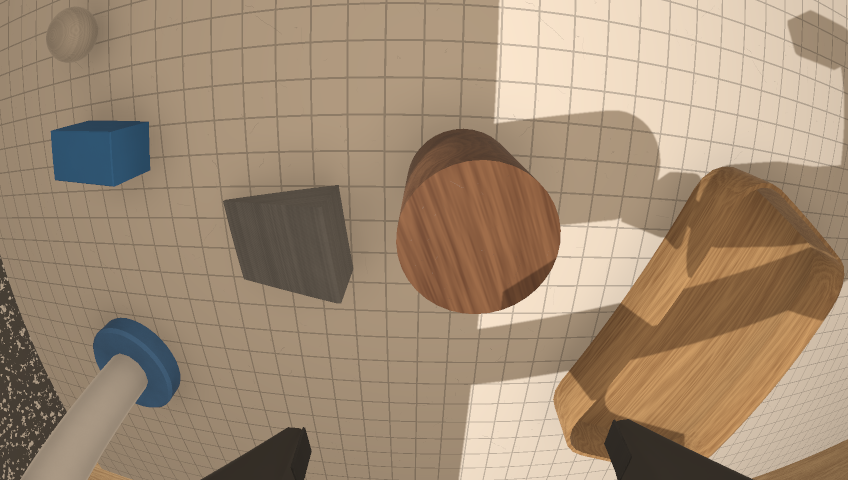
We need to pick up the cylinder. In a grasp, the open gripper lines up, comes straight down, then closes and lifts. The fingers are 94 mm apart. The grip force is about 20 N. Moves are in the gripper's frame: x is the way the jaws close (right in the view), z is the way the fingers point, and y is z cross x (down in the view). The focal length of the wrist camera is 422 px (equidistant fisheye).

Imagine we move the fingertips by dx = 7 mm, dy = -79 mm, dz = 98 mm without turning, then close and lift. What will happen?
It slips out as the fingers close.

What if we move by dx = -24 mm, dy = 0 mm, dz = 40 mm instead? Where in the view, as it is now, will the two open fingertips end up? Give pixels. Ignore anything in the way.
[272, 357] and [515, 360]

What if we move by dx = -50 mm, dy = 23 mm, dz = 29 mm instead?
[221, 410] and [447, 424]

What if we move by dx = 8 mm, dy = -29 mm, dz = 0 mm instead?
[317, 370] and [655, 359]
